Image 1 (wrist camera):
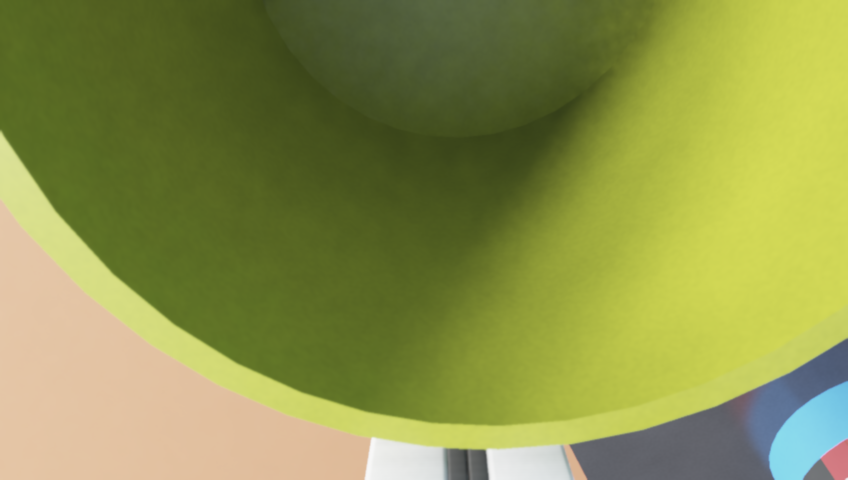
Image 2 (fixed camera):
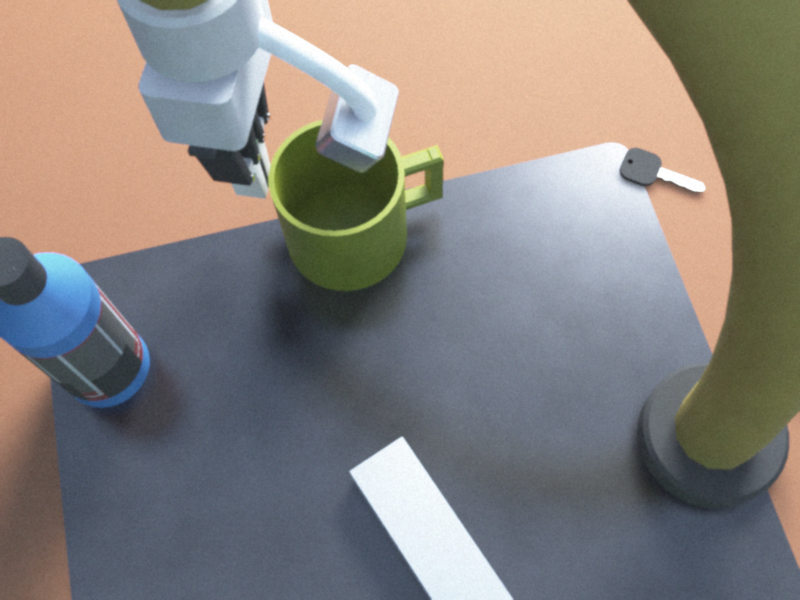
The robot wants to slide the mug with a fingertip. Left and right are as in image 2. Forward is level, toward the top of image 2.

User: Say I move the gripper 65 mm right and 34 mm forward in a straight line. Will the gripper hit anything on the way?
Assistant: Yes.
